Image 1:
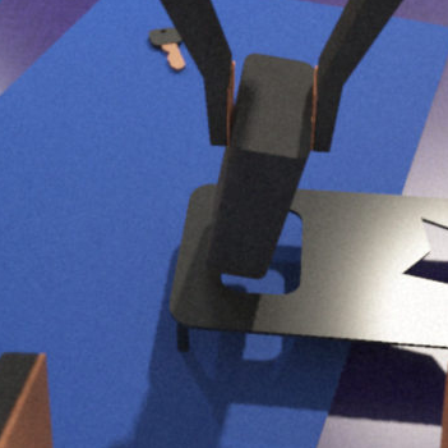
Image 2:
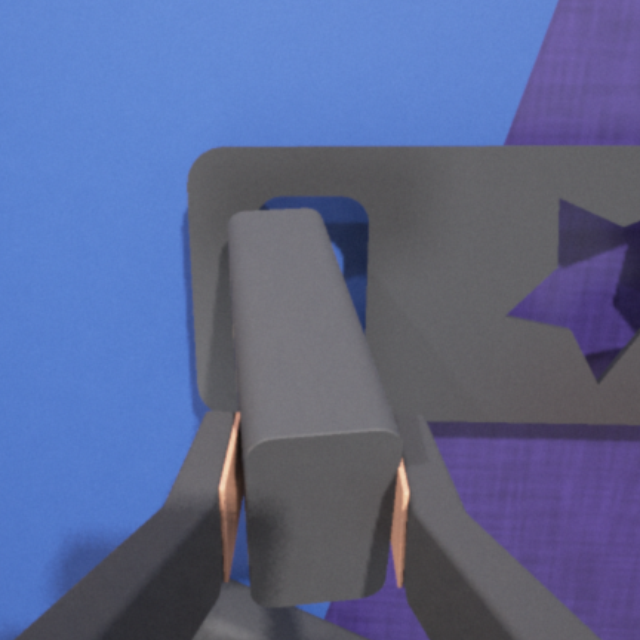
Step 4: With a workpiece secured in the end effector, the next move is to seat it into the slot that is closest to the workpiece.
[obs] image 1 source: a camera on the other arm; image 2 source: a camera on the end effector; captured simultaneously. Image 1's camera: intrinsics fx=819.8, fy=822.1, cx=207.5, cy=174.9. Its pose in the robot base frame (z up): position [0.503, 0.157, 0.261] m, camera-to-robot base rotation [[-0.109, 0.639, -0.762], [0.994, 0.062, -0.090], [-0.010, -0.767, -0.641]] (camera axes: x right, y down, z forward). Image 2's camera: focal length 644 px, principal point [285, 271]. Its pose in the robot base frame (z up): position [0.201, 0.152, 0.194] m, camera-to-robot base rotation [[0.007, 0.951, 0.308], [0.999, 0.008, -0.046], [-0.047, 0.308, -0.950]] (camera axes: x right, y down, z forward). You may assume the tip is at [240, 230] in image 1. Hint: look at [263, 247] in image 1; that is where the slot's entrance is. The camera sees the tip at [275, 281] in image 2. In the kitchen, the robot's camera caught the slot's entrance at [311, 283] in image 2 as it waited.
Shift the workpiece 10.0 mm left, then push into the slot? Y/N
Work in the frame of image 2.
No. That move goes the wrong way. Tilt the workpiece's back end 10° left and 12° toward the camera, pivoting on its tip. Move the workpiece 10.0 mm right. Then push it straight in.
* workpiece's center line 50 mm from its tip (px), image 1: [261, 156]
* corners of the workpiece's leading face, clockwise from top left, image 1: [216, 182], [274, 192], [266, 281], [203, 271]
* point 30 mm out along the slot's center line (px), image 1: [265, 192]
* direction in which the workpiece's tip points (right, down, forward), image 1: [-0.12, 0.58, 0.80]
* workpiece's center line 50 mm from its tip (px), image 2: [299, 407]
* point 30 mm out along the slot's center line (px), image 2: [310, 323]
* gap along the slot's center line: 6.5 mm
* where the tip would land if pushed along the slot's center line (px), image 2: [277, 274]
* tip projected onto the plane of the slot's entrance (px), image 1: [240, 241]
